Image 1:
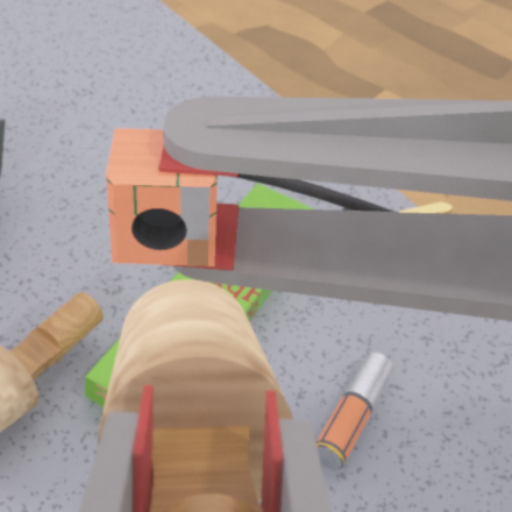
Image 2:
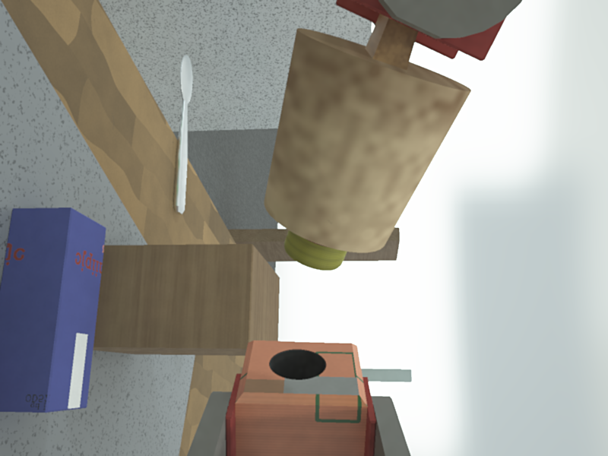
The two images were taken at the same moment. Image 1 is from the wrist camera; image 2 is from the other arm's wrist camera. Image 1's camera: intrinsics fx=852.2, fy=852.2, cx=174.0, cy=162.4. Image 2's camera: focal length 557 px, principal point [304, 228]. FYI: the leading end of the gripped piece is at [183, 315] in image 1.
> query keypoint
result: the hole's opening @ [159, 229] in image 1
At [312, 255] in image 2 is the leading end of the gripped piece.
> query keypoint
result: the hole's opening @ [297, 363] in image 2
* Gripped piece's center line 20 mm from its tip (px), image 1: [191, 387]
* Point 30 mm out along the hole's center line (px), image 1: [145, 353]
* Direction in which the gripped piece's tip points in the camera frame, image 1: [-0.04, -0.34, 0.94]
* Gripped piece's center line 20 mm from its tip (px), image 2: [354, 139]
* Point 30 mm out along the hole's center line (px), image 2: [301, 206]
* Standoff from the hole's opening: 23.5 mm
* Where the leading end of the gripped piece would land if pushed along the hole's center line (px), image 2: [308, 381]
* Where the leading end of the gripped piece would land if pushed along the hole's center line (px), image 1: [189, 222]
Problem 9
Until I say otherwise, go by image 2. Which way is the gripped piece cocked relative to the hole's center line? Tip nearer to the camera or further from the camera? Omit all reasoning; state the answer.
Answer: Further
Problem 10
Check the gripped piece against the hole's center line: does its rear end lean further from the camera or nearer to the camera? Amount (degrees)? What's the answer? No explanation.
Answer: 6° nearer
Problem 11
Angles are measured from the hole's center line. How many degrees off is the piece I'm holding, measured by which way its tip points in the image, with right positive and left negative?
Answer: -17°
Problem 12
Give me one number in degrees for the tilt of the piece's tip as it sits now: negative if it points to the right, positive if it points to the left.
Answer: +17°
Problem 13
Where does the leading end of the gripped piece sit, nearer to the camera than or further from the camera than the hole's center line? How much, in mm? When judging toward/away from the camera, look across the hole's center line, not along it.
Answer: 5.7 mm nearer
